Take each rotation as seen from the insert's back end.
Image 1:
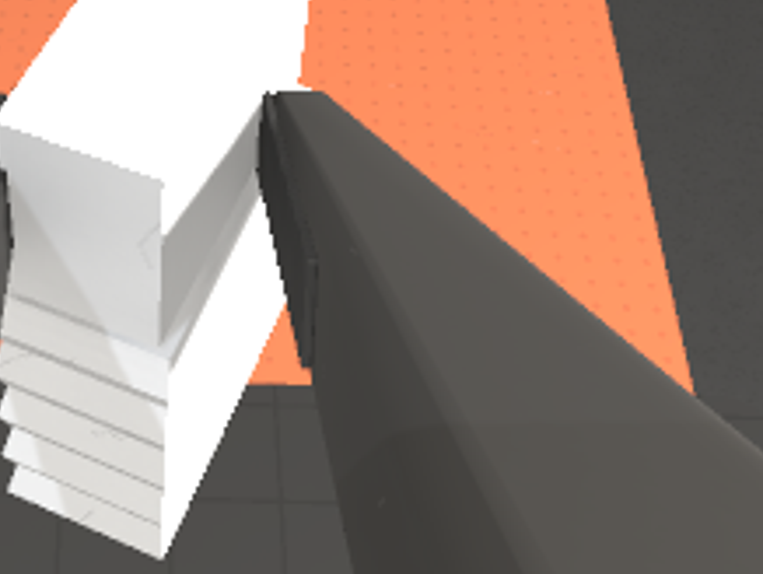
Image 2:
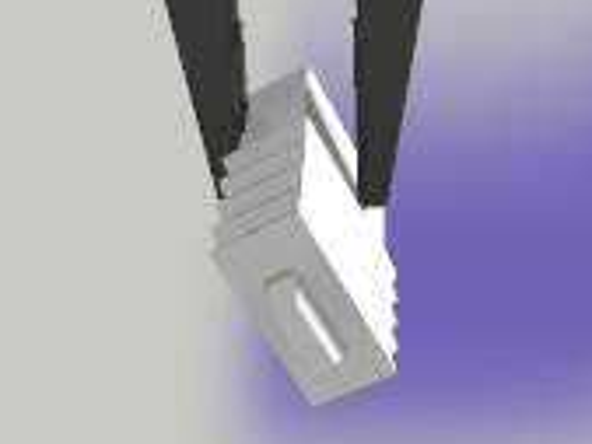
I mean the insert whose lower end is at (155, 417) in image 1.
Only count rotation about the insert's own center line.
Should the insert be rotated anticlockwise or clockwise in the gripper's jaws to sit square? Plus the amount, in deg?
anticlockwise, 25°
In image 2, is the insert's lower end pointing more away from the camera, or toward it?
toward
